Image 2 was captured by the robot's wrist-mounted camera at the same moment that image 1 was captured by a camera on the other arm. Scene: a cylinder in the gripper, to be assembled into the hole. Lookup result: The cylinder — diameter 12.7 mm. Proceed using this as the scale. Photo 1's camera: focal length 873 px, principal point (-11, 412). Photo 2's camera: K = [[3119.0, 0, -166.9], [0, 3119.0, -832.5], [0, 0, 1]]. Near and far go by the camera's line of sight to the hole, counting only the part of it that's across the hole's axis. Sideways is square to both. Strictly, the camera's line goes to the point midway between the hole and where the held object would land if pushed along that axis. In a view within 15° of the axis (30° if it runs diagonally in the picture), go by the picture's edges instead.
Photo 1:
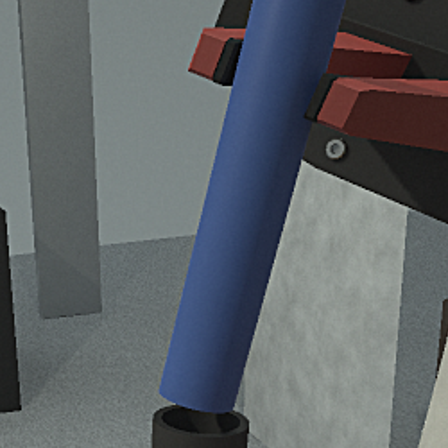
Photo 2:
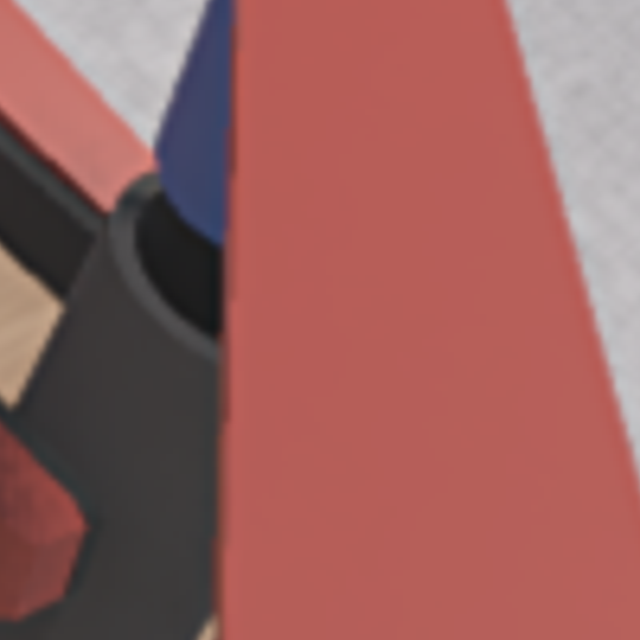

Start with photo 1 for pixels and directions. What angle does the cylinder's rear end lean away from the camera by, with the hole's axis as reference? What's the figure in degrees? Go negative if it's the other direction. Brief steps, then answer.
If it were straight, the cylinder would be seen about 71° from end-on
It's seen about 74° from end-on
Its rear end leans 74 - 71 = 3° further from the camera, so its leading end points nearer to the camera
=> 3
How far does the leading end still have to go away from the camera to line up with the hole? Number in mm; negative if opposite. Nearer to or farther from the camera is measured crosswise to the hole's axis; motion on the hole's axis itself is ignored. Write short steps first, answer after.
Photo 1: leading end at (195, 398), hole at (200, 419)
Photo 2: leading end at (258, 172), hole at (239, 269)
Let g be the gap along the axis, d the offset away from photo 1's camera, and s the offset to the right in photo 1
s ≈ -1.0 mm
In photo 1 it looks 3.4 mm out along the axis: 0.94 g + 0.35 d = 3.4
In photo 2 it looks -1.6 mm across the axis (right is positive): 0.78 d - 0.63 s = -1.6
Solving: g = 4.7 mm, d = -2.9 mm
=> 2.9
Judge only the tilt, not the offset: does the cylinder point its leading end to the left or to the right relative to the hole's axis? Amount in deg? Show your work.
Leading end at (195, 398)
50 mm back along its center line: (277, 84)
If it were straight, that would be at (220, 79)
The difference has a component of 57.8 px to the right
At about 7.01 px/mm, that's 57.8 / 7.01 = 8.2 mm
Its rear end leans asin(8.2 / 50) = 9° that way, so its leading end points to the left
=> 9° left
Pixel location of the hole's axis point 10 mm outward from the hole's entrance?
(205, 364)
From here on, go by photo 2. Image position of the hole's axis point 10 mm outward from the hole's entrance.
(304, 145)
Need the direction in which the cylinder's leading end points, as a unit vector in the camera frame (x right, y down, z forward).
[-0.20, 0.83, 0.52]
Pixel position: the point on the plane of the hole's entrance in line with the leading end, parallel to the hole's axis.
(228, 229)
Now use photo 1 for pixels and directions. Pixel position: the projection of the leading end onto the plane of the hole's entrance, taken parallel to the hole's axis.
(193, 425)
